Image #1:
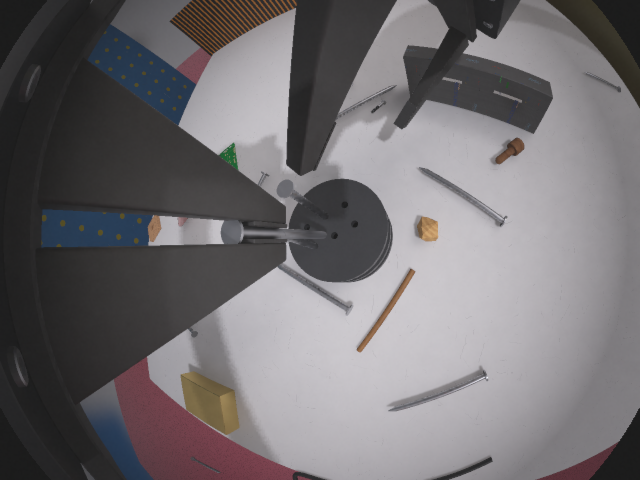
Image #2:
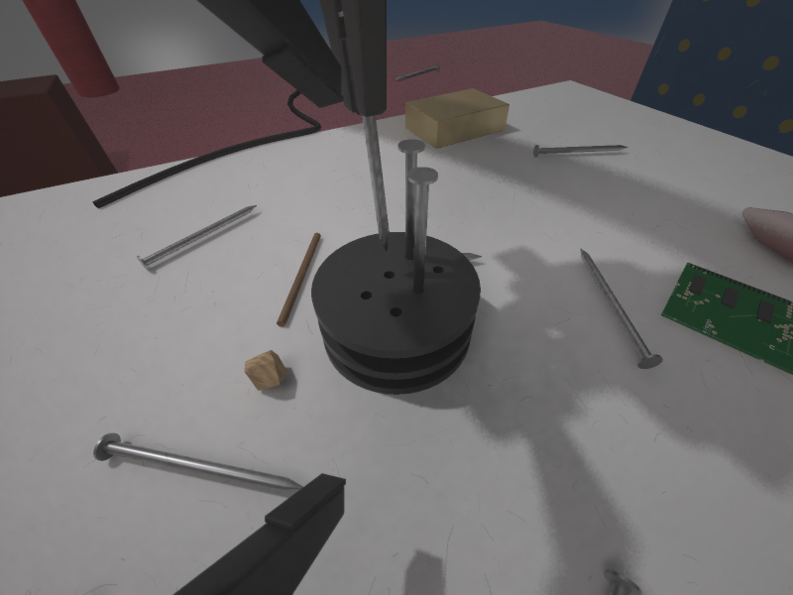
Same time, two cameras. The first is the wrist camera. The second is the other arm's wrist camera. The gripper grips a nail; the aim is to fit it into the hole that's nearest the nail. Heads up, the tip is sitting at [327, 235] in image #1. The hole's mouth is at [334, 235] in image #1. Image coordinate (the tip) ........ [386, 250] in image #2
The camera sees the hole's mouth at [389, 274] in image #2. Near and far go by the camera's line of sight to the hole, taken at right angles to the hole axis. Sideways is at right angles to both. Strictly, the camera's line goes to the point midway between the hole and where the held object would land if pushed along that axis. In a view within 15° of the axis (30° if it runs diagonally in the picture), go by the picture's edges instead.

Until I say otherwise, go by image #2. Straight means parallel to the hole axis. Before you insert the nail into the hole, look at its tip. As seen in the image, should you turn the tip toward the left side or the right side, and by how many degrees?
The left side, 4 degrees
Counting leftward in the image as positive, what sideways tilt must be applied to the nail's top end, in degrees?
-4°
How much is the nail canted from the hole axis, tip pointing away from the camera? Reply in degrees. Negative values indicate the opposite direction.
-10
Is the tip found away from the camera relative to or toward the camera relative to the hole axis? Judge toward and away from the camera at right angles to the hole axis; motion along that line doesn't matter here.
Away
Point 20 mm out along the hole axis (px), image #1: [321, 228]
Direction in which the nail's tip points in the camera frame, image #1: [0.41, 0.00, 0.91]
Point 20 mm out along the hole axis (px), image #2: [387, 236]
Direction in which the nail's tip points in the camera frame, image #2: [0.10, 0.80, 0.60]
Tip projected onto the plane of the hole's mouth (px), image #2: [387, 271]
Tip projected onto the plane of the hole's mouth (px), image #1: [334, 238]
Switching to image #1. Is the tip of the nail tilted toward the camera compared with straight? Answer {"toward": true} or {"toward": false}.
{"toward": false}
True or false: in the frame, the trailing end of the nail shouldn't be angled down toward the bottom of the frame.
True
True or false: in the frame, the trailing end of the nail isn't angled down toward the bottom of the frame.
False
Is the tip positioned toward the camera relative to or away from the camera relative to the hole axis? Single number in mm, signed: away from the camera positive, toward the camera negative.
-1
